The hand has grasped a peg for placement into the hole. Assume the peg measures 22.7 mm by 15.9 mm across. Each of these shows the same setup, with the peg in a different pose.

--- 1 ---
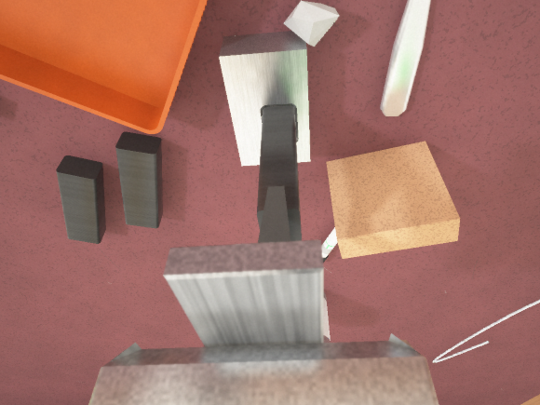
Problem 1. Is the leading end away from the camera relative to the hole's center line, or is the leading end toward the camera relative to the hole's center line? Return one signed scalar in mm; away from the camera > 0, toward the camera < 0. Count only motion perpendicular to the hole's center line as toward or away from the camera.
0.0

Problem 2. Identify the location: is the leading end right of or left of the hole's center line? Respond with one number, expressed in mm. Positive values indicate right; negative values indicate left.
0.0

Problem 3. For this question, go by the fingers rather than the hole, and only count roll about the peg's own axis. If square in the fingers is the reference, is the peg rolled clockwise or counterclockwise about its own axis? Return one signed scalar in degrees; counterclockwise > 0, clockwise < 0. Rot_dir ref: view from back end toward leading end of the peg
0

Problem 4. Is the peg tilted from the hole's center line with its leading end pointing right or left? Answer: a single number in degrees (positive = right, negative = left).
0

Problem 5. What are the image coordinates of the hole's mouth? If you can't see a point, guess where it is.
(280, 125)

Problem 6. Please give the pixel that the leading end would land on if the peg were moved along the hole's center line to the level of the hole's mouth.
(280, 125)

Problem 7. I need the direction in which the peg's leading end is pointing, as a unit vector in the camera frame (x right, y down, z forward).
[0.00, -0.72, 0.69]

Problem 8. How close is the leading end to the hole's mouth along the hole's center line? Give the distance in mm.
0.1 mm

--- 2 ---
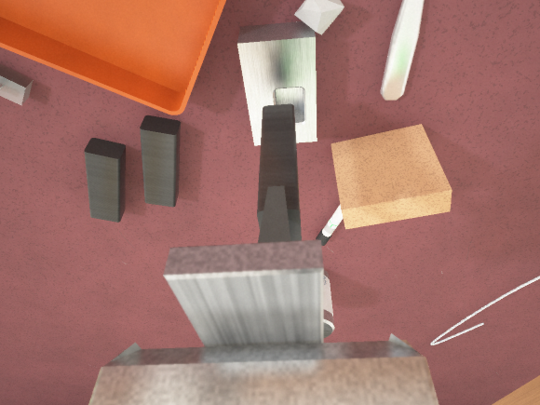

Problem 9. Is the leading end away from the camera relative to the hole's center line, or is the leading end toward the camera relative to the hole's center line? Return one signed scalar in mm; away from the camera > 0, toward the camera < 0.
-6.2

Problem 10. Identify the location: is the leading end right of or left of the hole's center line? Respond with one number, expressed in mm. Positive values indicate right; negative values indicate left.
-5.7

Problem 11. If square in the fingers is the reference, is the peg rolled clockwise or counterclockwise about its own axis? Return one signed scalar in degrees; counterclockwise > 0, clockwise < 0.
0

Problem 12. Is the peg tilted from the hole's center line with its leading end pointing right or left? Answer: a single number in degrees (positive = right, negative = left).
0

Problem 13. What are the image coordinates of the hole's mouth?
(290, 107)

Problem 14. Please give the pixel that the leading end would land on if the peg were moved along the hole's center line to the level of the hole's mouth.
(279, 97)

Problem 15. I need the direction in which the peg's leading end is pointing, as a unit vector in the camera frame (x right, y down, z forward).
[0.00, -0.73, 0.68]

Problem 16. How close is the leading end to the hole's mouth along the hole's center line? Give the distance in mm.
25.1 mm

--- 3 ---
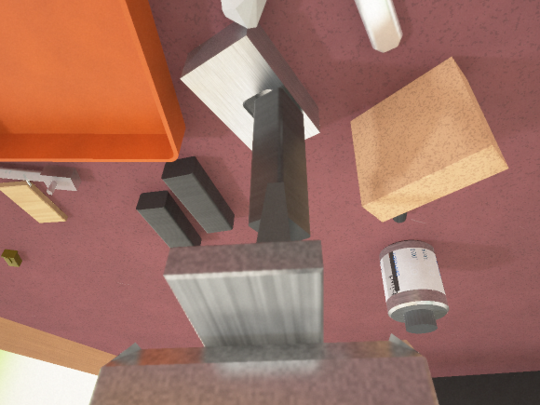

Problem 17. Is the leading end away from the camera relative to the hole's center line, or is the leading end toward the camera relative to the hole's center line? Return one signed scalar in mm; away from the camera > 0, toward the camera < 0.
-4.5

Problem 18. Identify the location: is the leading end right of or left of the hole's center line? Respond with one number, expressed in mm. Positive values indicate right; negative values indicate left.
4.9

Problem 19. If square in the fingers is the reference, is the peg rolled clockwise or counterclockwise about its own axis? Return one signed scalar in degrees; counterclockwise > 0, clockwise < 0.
29

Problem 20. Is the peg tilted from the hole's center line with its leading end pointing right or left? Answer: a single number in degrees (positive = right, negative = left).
-2

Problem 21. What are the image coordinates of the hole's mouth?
(269, 112)

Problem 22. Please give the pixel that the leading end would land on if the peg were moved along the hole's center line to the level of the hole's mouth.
(279, 105)

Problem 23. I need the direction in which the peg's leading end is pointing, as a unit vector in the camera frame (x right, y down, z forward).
[0.00, -0.83, 0.56]

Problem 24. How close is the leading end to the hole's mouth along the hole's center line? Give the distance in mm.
2.3 mm

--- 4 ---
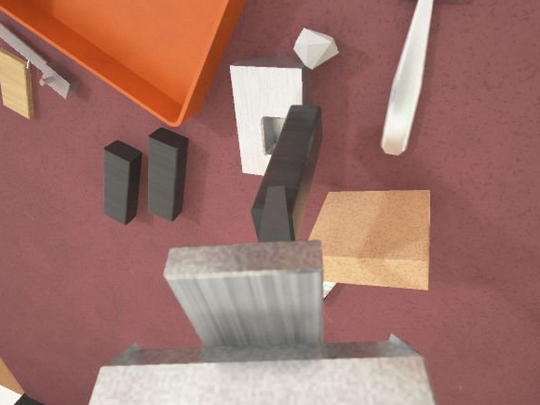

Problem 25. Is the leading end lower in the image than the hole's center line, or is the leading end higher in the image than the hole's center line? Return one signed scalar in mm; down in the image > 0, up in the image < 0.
-14.2

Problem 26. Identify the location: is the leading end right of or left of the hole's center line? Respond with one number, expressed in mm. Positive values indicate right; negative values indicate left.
18.6

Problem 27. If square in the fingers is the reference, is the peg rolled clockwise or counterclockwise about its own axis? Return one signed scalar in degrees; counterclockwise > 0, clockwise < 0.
1

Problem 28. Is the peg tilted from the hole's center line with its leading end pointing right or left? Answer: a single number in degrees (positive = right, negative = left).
-5

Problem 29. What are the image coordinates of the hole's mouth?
(277, 138)

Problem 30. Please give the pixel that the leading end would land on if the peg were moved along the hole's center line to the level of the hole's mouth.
(310, 118)

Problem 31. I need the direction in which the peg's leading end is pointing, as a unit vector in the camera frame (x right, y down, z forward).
[0.23, -0.72, 0.65]

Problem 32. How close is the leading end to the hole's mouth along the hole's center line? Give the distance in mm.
7.7 mm

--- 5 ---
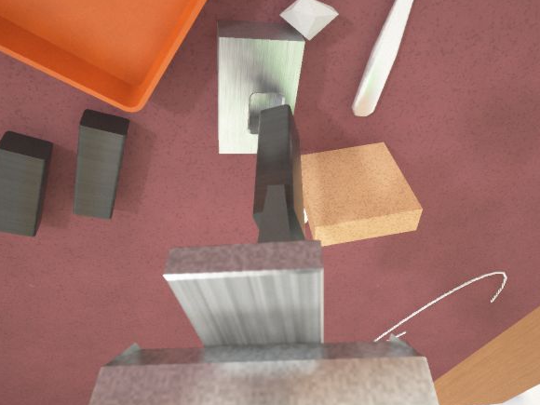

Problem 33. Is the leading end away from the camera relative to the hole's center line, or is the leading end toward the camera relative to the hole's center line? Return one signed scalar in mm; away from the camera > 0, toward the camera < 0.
3.2

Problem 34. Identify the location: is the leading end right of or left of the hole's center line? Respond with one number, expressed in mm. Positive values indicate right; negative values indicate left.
5.8

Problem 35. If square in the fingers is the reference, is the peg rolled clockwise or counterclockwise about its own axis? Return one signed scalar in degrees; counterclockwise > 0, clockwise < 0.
11

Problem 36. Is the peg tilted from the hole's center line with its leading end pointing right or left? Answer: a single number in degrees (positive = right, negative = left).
9

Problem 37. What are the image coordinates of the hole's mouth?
(265, 114)

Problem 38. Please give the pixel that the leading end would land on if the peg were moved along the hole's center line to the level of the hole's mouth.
(277, 116)

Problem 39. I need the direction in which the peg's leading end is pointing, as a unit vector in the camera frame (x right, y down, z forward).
[0.00, -0.72, 0.69]

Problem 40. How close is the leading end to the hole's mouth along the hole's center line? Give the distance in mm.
8.2 mm

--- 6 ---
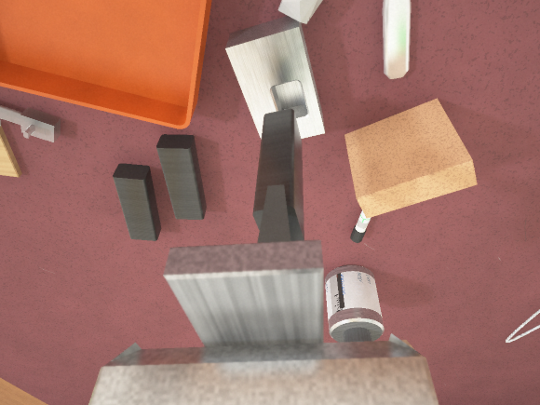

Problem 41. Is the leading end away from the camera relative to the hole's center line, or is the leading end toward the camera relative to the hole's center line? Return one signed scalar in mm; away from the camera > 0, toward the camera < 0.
0.9

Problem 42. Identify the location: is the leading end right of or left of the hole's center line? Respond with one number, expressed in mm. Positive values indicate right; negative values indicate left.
-3.6

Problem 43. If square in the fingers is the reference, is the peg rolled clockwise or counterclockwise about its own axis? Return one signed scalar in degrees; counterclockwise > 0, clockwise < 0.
9

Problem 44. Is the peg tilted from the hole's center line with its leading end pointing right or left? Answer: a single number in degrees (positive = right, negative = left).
0

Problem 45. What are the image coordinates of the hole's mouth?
(290, 102)

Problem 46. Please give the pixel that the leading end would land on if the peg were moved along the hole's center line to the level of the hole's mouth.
(283, 103)

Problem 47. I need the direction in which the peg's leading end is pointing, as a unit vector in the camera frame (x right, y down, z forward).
[0.03, -0.69, 0.72]

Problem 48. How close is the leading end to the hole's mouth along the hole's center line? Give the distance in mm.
26.4 mm

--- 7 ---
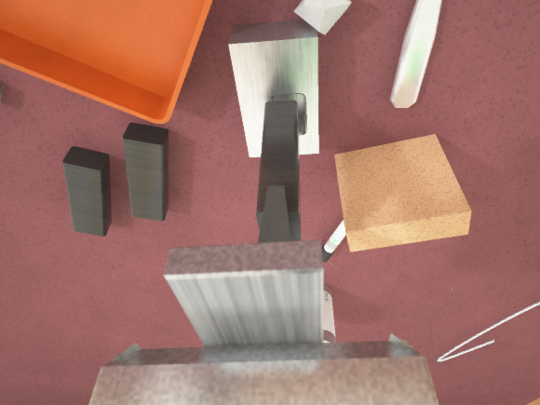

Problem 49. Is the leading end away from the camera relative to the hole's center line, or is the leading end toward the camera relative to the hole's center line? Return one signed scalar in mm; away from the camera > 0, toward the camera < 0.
0.8

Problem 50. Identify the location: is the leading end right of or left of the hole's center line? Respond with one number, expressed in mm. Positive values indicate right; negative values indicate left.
-3.3

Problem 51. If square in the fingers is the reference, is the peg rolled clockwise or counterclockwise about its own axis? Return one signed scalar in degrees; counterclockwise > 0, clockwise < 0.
0

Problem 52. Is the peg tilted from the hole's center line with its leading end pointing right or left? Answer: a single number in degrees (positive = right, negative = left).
1

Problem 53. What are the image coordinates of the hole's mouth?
(288, 115)

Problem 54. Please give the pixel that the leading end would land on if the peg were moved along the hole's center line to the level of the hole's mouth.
(282, 117)

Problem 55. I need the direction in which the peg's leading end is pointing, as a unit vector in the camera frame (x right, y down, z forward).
[0.02, -0.76, 0.65]

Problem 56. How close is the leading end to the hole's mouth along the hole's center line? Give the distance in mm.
2.0 mm

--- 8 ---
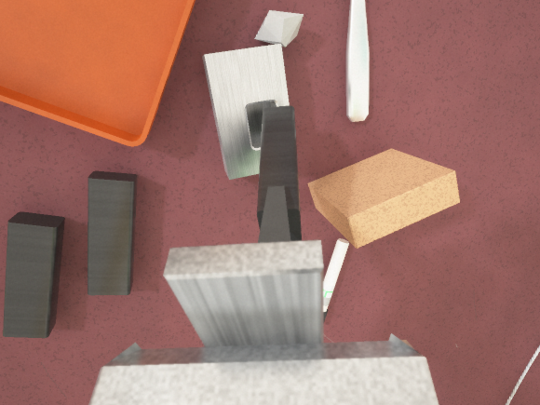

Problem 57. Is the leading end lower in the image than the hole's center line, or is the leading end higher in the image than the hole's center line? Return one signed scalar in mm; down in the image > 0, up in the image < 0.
-0.7

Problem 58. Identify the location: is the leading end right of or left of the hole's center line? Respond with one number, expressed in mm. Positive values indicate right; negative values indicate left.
6.4

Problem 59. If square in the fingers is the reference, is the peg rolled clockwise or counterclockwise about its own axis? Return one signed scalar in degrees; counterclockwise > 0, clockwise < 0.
0

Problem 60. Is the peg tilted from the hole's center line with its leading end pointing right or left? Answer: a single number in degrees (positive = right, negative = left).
12

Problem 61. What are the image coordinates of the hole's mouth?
(264, 125)

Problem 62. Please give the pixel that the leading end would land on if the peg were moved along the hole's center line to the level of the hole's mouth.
(276, 123)

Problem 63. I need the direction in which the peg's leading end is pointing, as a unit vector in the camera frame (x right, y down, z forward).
[0.00, -0.72, 0.69]

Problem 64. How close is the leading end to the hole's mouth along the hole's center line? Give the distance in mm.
Unclear from nearly end-on: roughly 0 to 12 mm. A look from the side would help.
